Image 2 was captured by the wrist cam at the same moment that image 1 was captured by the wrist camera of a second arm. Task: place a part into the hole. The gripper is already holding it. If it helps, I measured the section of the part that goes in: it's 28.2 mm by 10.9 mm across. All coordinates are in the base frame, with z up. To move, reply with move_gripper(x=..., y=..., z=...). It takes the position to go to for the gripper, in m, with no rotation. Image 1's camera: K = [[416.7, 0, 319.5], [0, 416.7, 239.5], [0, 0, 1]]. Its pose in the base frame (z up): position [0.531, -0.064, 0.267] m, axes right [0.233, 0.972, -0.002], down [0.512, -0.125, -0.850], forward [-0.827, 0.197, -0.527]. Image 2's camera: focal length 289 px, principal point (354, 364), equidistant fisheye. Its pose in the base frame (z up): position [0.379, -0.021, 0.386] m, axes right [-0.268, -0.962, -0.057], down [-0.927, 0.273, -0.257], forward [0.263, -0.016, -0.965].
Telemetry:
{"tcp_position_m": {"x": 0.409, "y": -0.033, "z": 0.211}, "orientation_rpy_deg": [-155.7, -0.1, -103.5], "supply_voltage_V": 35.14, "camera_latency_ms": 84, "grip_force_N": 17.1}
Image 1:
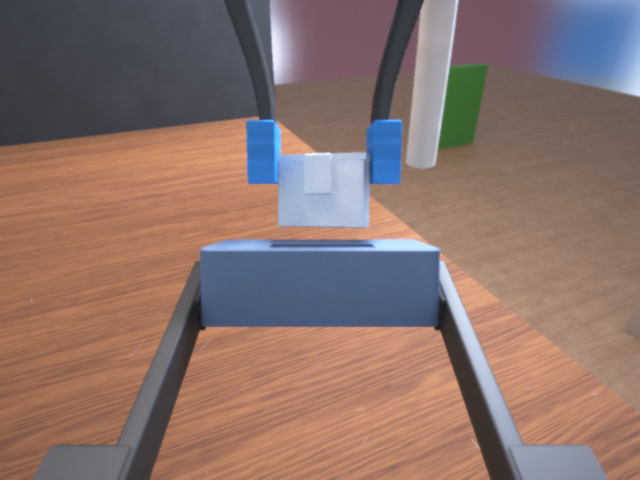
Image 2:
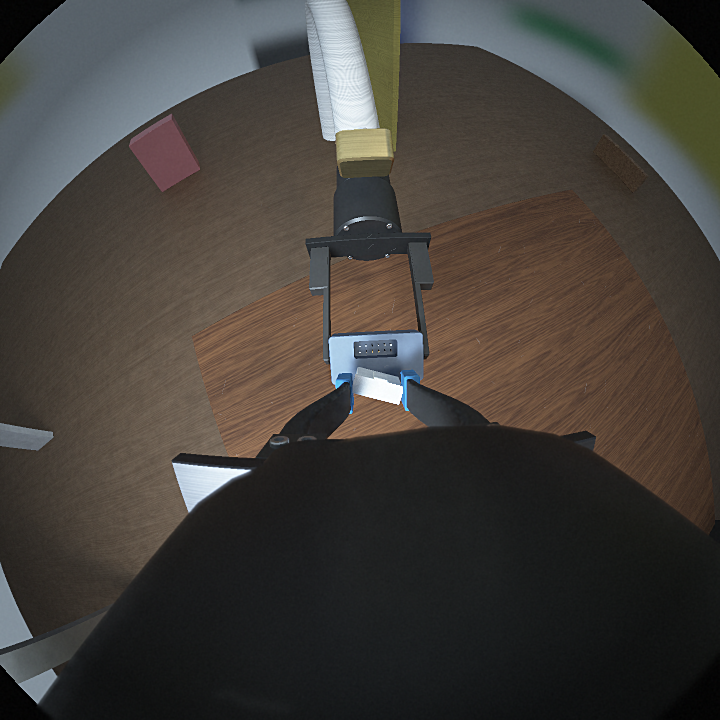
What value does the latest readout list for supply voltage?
35.14 V
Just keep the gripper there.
move_gripper(x=0.409, y=-0.033, z=0.211)
